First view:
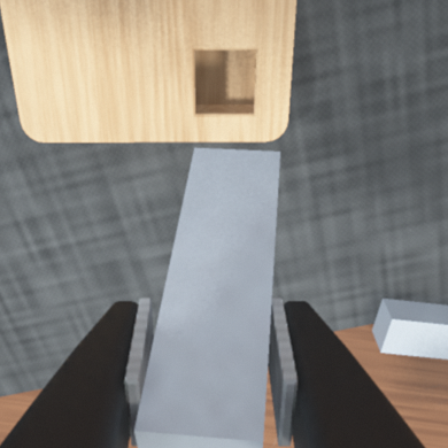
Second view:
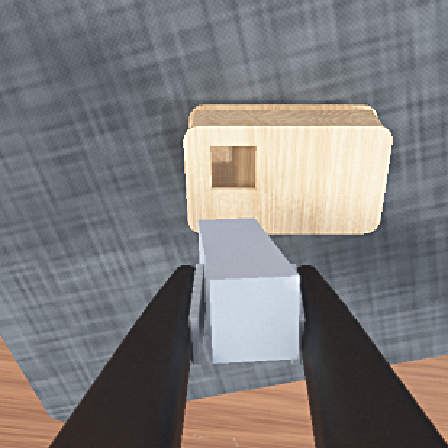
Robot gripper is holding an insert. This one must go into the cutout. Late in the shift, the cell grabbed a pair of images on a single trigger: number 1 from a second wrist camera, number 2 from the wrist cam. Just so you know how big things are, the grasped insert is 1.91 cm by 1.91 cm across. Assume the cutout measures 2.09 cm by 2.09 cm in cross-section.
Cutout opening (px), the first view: (225, 83)
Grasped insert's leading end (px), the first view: (236, 185)
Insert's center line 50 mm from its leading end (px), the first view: (215, 351)
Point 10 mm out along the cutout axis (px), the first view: (225, 90)
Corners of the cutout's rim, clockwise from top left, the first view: (194, 50), (256, 50), (254, 114), (195, 114)
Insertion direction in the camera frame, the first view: [0.00, -0.57, 0.82]
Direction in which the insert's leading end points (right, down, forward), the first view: [0.11, -0.77, 0.63]
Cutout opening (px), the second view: (233, 168)
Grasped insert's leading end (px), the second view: (227, 246)
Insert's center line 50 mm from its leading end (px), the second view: (243, 289)
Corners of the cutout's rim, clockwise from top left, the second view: (210, 146), (255, 146), (254, 189), (211, 189)
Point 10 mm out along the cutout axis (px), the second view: (232, 176)
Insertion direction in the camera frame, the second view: [0.00, -0.56, 0.83]
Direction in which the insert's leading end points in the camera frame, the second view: [-0.11, -0.31, 0.95]
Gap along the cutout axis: 85 mm
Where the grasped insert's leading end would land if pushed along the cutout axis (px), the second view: (230, 158)
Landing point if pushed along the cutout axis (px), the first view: (227, 97)
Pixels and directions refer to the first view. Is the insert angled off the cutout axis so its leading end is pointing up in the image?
Yes
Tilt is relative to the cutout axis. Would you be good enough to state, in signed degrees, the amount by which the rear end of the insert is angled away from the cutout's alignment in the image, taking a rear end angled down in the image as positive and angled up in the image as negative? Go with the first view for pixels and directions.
+16°
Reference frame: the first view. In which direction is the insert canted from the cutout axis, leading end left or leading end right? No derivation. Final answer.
Right
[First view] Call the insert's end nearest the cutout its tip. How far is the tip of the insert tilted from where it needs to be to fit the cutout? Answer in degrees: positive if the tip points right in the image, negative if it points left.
+6°
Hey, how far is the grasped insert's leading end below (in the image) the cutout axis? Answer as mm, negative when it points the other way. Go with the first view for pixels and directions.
+5
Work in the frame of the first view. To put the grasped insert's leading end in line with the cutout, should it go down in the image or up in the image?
Up
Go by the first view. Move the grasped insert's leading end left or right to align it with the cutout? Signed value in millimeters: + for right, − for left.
-1
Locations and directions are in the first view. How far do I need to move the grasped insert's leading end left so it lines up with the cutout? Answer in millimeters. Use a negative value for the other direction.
+1
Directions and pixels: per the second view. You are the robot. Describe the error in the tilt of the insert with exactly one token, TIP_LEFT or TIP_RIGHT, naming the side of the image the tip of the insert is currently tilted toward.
TIP_LEFT
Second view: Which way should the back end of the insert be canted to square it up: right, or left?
It should be canted left.
